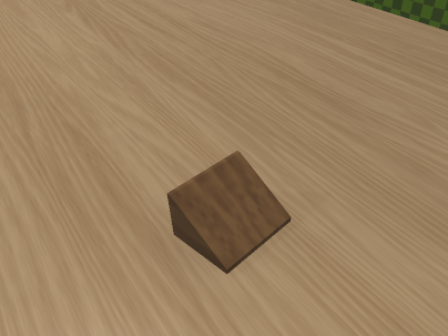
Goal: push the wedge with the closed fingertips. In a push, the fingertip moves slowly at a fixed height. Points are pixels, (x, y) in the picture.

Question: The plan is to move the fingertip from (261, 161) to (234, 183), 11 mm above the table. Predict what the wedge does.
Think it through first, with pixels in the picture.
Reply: In the picture, it goes mostly left.
The center of mass is at (225, 209).
The push's line passes above the center of mass.
Pushing left, above the center of mass, turns it counterclockwise.
Answer: It slides, and turns counterclockwise by about 10° (seen from above).
